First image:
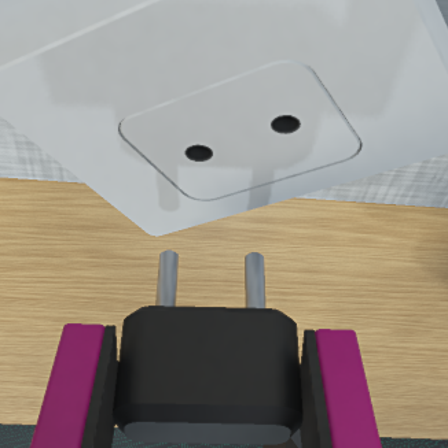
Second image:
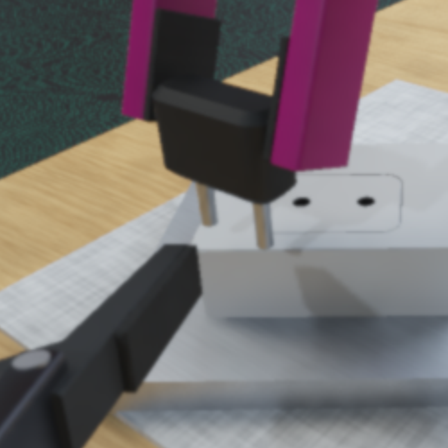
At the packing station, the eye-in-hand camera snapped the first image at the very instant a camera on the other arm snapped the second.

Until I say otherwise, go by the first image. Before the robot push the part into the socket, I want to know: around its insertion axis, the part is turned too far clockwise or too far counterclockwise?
Too far clockwise
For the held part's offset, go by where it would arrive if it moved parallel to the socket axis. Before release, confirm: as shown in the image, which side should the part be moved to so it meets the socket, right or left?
Right
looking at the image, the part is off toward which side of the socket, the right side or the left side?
the left side
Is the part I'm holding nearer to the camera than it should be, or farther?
It's farther than it should be.
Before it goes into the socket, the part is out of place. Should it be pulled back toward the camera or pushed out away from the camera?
Pulled back
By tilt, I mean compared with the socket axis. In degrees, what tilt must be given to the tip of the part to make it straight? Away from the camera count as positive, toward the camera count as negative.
-3.5°
